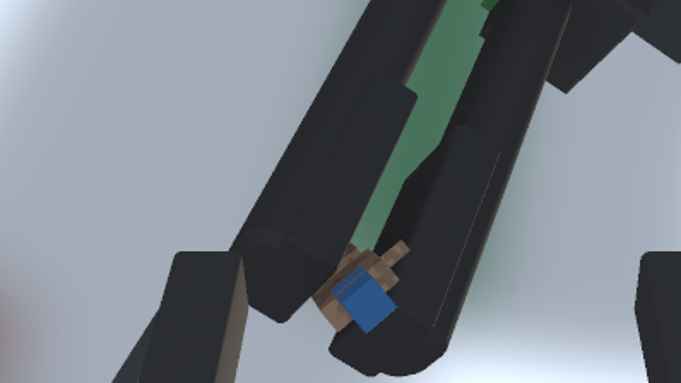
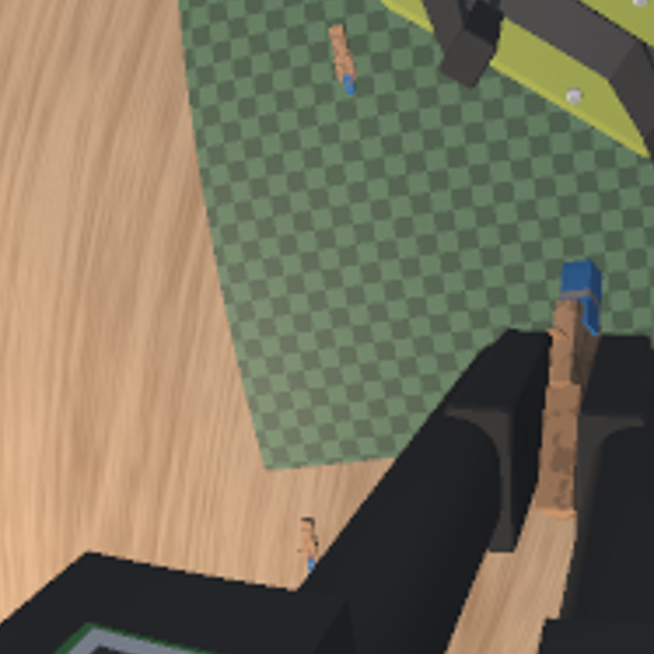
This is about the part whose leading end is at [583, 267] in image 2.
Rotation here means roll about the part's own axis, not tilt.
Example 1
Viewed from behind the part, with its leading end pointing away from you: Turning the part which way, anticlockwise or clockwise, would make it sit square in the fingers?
Clockwise
